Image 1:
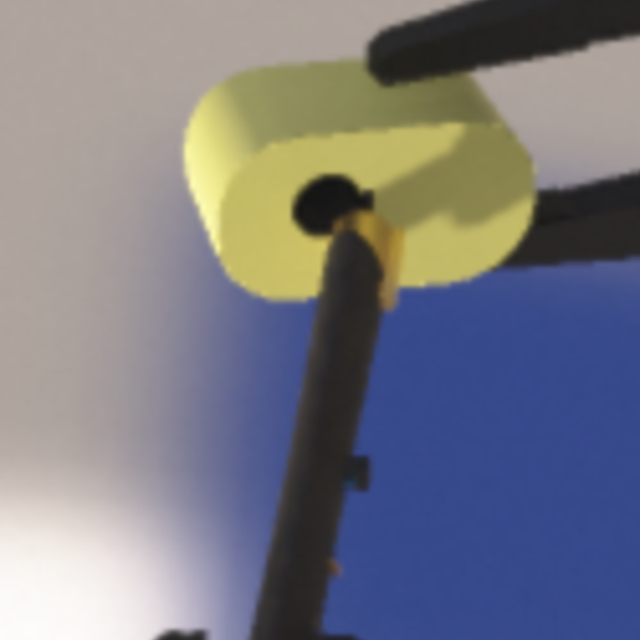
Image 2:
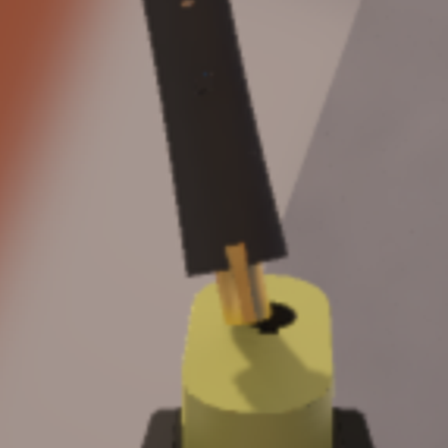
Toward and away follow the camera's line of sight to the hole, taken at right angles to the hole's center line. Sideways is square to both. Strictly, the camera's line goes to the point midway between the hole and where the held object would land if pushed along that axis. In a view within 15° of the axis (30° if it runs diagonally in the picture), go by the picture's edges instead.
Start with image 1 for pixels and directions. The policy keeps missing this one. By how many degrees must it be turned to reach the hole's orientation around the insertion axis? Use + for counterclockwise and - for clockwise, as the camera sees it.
-8.3°

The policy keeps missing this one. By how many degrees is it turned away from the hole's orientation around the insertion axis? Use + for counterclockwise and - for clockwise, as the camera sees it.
8.3°

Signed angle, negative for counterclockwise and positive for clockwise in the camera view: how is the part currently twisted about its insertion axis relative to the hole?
-8.3°

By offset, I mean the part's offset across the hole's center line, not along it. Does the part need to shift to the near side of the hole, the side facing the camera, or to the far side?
near

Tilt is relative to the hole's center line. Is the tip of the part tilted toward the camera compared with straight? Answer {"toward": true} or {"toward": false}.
{"toward": true}

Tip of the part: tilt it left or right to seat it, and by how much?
Left by 25.5°

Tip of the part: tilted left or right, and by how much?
Right by 25.5°

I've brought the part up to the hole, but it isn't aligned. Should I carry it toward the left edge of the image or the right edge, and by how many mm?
The left edge, 2 mm

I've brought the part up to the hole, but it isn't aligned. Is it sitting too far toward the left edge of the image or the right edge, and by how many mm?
The right edge, 2 mm

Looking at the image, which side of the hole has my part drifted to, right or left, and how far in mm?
Right, 2 mm
